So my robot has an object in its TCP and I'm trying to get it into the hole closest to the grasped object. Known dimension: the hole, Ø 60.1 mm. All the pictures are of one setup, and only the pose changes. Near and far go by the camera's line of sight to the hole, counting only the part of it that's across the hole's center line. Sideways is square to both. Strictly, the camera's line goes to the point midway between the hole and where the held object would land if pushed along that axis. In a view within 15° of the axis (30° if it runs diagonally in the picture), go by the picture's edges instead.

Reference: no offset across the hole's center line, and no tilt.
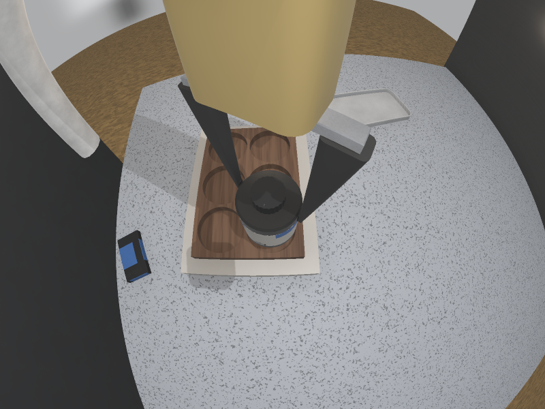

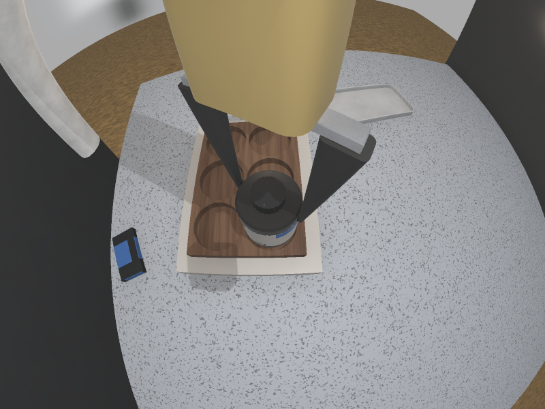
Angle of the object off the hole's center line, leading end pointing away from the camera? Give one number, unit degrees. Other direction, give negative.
0
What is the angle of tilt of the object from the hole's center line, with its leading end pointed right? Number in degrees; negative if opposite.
0
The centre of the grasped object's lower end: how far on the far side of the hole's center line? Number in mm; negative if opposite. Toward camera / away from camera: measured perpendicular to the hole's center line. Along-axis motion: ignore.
-0.1
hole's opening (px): (270, 225)
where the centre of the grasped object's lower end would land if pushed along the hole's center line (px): (270, 225)

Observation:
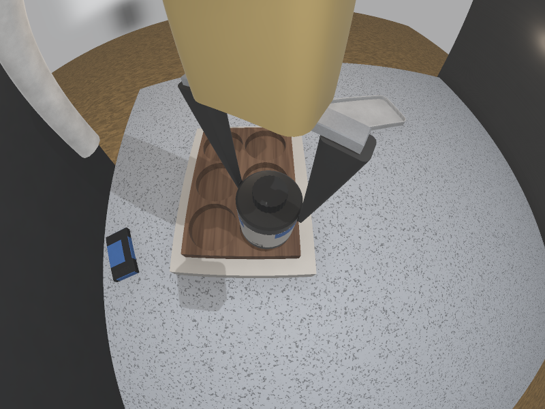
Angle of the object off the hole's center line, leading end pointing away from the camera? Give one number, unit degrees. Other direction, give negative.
1
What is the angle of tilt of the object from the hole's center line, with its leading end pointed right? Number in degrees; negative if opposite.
-2
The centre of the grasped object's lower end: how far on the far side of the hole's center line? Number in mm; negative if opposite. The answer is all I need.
-2.5
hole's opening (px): (265, 226)
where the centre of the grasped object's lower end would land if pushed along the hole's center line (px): (266, 228)

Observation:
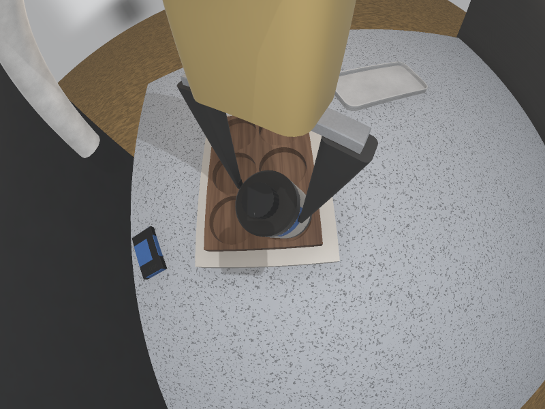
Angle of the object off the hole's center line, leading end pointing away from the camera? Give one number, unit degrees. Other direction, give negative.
5
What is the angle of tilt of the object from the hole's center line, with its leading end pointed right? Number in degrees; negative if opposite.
15
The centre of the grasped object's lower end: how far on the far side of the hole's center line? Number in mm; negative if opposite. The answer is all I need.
0.9
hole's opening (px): (285, 215)
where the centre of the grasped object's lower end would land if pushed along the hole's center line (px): (287, 214)

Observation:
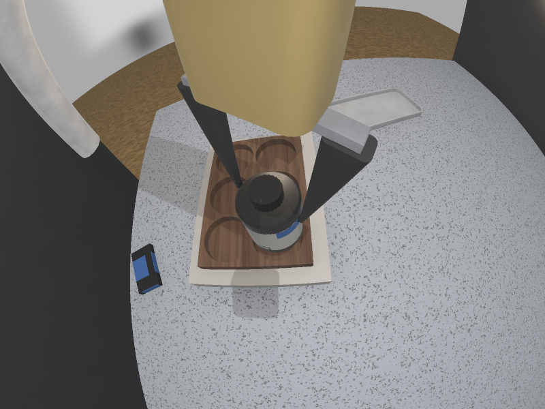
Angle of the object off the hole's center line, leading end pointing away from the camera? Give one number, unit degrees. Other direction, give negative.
-1
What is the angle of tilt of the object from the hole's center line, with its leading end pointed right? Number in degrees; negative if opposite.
-2
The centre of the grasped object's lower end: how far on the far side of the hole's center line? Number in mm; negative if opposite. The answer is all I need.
2.0
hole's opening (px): (277, 235)
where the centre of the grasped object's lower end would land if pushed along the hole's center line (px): (278, 233)

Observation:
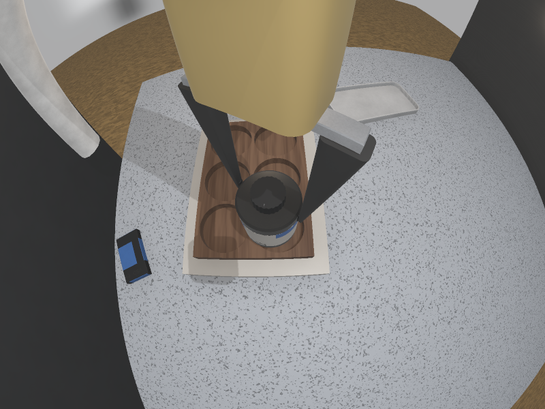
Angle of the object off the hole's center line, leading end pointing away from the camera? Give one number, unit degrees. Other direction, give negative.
-1
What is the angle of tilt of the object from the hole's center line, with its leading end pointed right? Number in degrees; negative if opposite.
0
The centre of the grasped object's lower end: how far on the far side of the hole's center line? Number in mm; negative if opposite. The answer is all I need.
2.7
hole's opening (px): (278, 226)
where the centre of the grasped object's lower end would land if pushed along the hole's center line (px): (270, 224)

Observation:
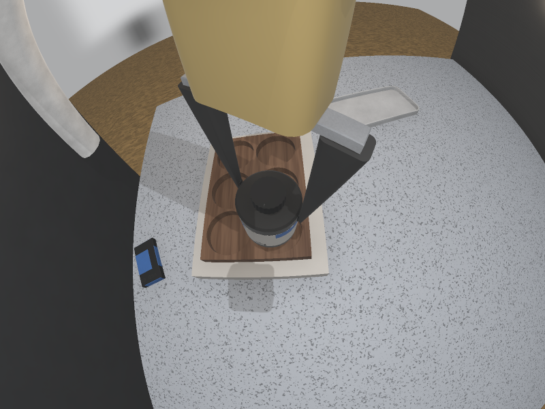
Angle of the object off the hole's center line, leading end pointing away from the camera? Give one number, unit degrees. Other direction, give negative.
6
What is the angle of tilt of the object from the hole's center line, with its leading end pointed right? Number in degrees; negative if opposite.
-6
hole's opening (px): (277, 229)
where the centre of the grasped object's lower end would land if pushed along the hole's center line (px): (273, 230)

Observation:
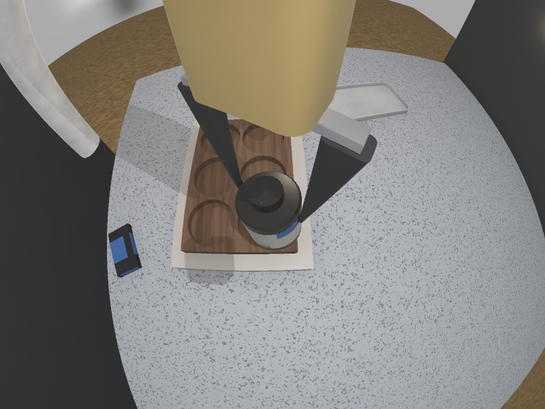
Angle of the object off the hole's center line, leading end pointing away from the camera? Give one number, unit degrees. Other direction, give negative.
-5
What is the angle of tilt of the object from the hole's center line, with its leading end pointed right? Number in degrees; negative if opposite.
7
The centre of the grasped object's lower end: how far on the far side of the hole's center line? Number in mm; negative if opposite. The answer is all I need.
-8.7
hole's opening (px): (263, 222)
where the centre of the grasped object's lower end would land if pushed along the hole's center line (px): (275, 228)
